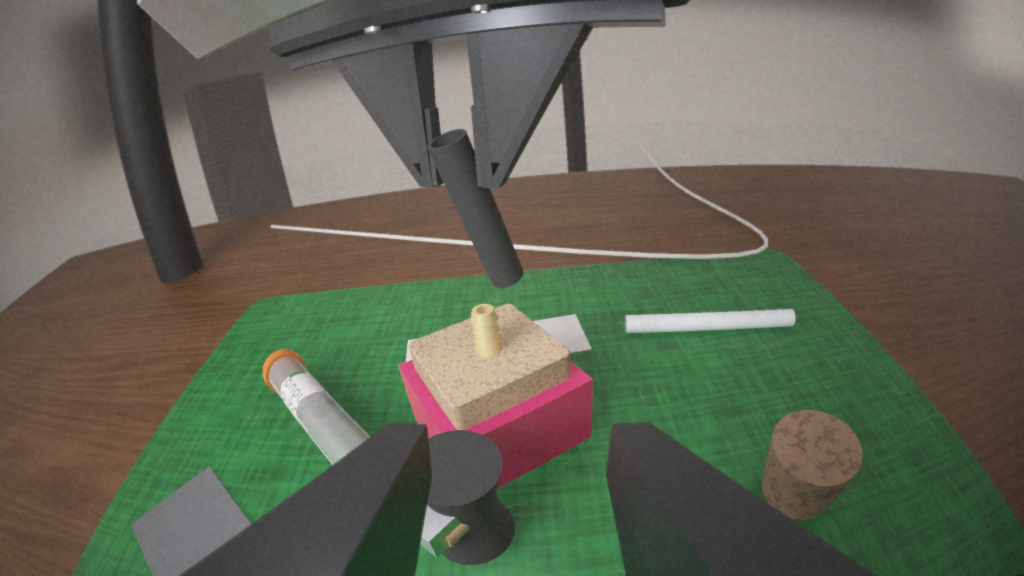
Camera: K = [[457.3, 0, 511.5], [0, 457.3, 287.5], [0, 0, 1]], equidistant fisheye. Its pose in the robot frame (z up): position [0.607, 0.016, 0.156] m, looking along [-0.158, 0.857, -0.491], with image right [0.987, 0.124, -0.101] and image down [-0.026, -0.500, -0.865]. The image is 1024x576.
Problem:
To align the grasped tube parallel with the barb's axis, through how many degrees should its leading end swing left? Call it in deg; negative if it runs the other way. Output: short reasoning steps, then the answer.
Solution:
Leading end at (507, 276)
50 mm back along its center line: (452, 152)
If it were straight, that would be at (490, 135)
The difference has a component of 39.5 px left
At about 3.32 px/mm, that's 39.5 / 3.32 = 11.9 mm
Its back end leans asin(11.9 / 50) = 14° that way, so its leading end points right
Answer: +14

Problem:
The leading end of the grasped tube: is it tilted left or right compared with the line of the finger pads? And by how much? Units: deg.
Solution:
8 degrees right

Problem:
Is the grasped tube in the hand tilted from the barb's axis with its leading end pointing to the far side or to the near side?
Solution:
Far side

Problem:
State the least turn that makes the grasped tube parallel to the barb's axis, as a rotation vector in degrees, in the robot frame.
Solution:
[-13, 11, 0]

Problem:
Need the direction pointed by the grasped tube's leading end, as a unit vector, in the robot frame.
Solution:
[0.19, 0.22, -0.96]

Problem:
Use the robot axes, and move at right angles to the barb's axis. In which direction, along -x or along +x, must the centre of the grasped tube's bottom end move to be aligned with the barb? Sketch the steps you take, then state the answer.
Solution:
Move right ≈ -10.0 mm, along [0.97, 0.22, 0.00]
Move to the far side ≈ -9.3 mm, along [-0.22, 0.97, 0.00]
x: -10.0 × 0.97 + -9.3 × -0.22 = -7.7 mm
Answer: -x

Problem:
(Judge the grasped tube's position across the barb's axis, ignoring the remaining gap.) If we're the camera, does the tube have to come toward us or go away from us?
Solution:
toward us

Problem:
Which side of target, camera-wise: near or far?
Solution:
Far.

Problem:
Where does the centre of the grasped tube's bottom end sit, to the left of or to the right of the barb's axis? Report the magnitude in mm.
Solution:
10.0 mm right
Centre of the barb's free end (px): (482, 309)
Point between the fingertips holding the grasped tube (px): (461, 185)
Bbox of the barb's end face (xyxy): [471, 303, 493, 315]
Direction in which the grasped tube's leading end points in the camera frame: [0.31, 0.71, 0.63]
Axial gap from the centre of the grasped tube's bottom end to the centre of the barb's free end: 6.5 mm
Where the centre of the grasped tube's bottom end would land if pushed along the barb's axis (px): (509, 292)
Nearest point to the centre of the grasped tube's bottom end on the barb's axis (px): (480, 293)
